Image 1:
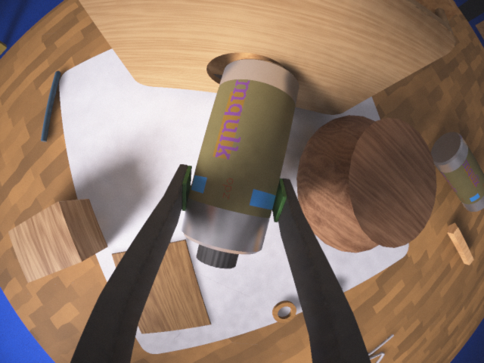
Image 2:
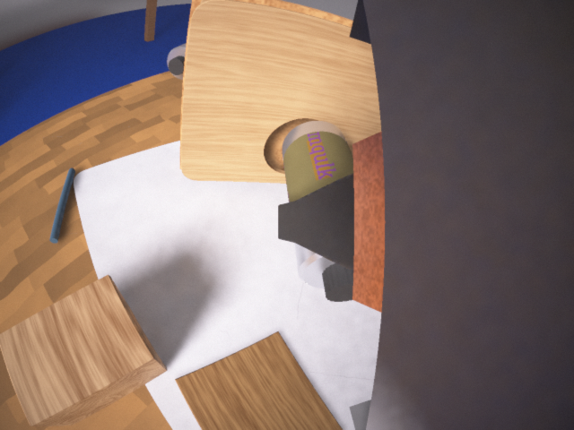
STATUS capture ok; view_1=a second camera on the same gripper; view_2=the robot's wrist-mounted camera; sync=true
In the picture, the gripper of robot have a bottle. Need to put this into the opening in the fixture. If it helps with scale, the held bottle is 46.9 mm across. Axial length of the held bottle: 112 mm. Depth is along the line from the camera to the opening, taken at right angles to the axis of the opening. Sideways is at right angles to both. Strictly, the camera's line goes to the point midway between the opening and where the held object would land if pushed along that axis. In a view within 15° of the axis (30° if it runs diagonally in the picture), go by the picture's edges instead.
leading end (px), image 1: (261, 78)
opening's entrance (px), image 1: (248, 75)
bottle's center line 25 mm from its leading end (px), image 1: (252, 114)
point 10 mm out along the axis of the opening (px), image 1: (246, 89)
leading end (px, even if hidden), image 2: (313, 146)
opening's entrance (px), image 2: (299, 148)
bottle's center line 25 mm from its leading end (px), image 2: (320, 169)
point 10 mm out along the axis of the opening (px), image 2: (303, 157)
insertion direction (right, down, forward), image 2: [-0.19, -0.80, 0.57]
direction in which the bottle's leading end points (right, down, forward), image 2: [-0.09, -0.79, 0.60]
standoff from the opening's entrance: 3.6 mm
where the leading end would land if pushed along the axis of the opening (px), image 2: (312, 143)
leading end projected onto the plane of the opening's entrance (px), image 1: (262, 73)
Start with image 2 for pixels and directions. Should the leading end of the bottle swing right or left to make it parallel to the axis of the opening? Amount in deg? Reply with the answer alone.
5° left
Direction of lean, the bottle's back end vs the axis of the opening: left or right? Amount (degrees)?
5° left
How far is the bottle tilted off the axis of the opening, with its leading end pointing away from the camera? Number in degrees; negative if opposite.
4
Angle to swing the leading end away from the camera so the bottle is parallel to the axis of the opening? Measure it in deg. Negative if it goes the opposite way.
-4
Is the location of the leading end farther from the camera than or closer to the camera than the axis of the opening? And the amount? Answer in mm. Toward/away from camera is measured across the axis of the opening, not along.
0.4 mm closer
